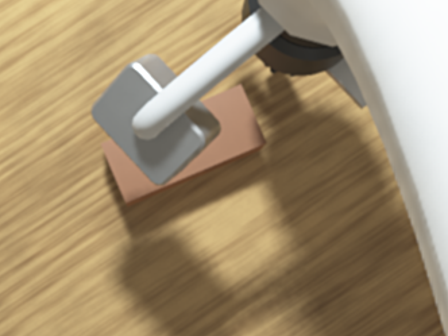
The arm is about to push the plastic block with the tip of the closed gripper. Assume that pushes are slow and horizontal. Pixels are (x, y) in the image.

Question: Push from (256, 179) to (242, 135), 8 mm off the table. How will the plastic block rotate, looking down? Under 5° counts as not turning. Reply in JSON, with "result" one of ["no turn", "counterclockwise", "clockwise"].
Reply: {"result": "counterclockwise"}
